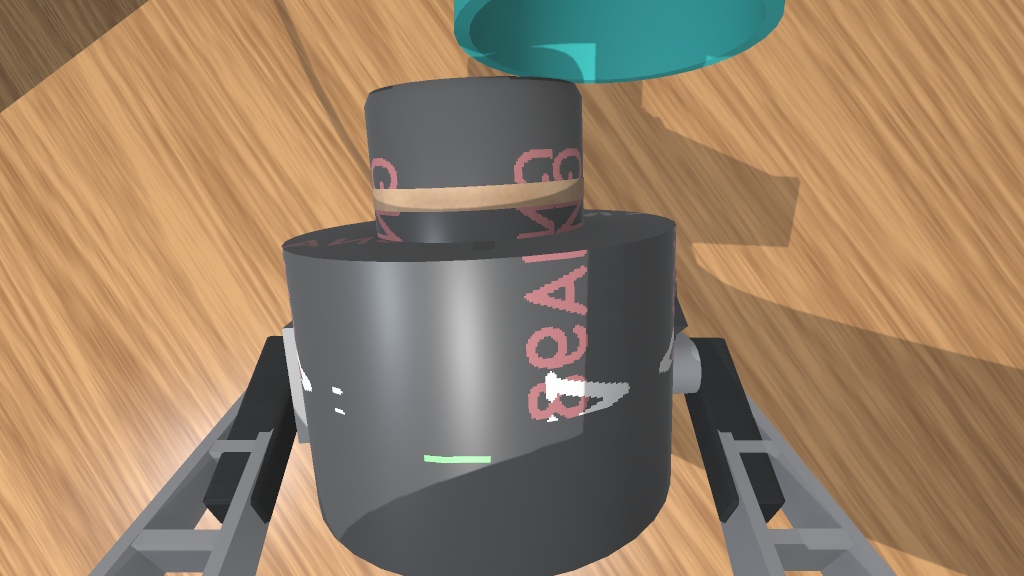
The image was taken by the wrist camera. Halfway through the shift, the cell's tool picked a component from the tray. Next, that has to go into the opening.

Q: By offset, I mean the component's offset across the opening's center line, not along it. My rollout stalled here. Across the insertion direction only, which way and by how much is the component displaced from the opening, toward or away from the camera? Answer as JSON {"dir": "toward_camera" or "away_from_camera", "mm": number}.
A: {"dir": "away_from_camera", "mm": 10}
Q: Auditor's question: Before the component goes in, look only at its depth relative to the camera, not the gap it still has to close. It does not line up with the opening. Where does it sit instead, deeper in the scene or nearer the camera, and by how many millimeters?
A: Deeper in the scene, 10 mm
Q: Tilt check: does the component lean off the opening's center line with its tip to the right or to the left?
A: left
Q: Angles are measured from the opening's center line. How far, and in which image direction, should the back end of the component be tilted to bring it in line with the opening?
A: 2.7° to the left
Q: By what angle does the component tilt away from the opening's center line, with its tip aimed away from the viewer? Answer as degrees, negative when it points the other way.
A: -9.2
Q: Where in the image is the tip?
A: (473, 92)
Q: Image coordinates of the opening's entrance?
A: (610, 36)
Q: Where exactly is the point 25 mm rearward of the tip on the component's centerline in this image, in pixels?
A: (483, 259)
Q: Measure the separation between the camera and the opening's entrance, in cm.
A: 7.8 cm
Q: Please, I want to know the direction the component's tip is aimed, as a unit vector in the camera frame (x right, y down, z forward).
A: [-0.05, -0.97, -0.23]
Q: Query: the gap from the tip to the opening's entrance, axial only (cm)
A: 0.4
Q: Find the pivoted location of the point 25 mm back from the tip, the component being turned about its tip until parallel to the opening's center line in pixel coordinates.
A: (472, 262)
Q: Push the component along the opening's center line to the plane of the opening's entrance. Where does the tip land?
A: (473, 63)
